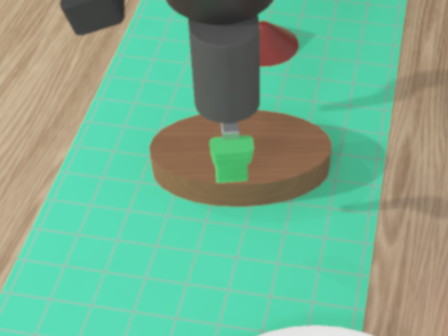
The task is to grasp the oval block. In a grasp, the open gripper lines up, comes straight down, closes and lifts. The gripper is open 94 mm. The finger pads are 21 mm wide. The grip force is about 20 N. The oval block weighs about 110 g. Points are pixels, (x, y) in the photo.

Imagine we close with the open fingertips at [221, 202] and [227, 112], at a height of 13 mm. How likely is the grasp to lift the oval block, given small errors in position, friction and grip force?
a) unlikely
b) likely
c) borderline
b
